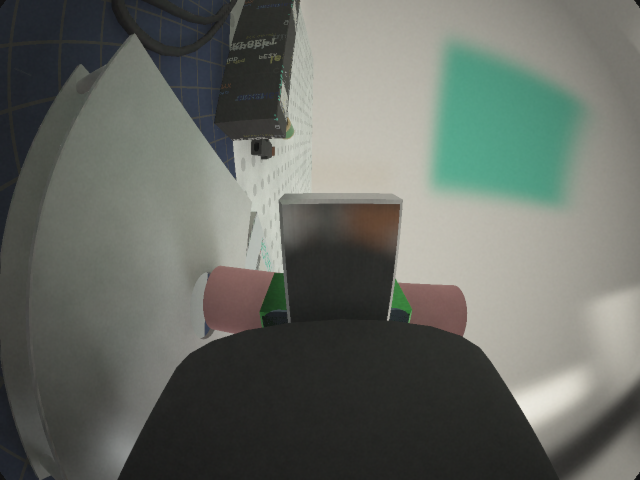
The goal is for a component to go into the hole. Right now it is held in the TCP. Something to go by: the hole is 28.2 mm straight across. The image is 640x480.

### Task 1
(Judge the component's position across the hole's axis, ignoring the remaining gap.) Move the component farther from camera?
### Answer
No

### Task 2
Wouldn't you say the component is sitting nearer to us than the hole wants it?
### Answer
No

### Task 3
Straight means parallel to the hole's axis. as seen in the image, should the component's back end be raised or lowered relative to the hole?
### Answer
it should be raised.

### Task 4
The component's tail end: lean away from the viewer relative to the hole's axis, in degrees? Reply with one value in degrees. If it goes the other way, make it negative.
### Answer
0
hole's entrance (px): [207, 305]
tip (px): [218, 297]
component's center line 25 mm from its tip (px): [274, 306]
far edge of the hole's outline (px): [220, 306]
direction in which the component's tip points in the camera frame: [-1.00, -0.09, 0.04]
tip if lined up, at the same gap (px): [212, 306]
